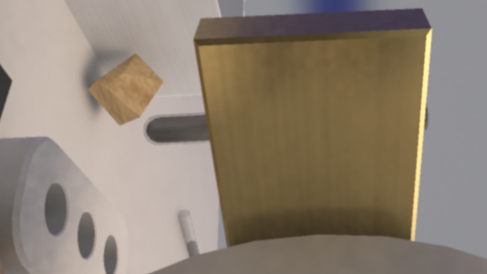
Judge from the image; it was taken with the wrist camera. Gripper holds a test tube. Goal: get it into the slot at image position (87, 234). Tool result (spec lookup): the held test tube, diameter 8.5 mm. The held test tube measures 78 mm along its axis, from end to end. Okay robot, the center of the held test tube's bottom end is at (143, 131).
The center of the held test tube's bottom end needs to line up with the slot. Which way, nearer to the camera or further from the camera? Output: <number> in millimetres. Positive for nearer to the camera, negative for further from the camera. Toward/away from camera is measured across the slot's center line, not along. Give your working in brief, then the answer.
Tip at (143, 131), slot at (87, 234)
Gap along the axis ≈ 14.8 mm
Pushed straight in, it lands at (91, 133)
Its miss has a component of 4.9 px further from the camera
Scale that way ≈ 1.42 px/mm
Offset = 4.9 / 1.42 = 3.5 mm
Answer: 3.5
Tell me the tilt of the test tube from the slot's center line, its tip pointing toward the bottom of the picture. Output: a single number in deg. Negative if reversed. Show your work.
Tip at (143, 131)
50 mm back along its center line: (323, 121)
If it were straight, that would be at (324, 123)
The difference has a component of 2.7 px toward the top of the picture
At about 3.61 px/mm, that's 2.7 / 3.61 = 0.7 mm
Its back end leans asin(0.7 / 50) = 1° that way, so its tip points toward the bottom of the picture
Answer: 1
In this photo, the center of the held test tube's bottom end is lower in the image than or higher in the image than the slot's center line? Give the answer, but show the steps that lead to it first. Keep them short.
Tip at (143, 131), slot at (87, 234)
Gap along the axis ≈ 14.8 mm
Pushed straight in, it lands at (91, 133)
Its miss has a component of 101.5 px toward the top of the picture
Scale that way ≈ 3.67 px/mm
Offset = 101.5 / 3.67 = 27.7 mm
Answer: Higher
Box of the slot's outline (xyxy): [78, 211, 96, 258]
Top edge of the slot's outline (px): (87, 211)
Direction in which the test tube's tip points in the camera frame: [-1.00, 0.05, 0.01]
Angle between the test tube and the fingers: 91 degrees
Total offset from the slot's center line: 27.9 mm
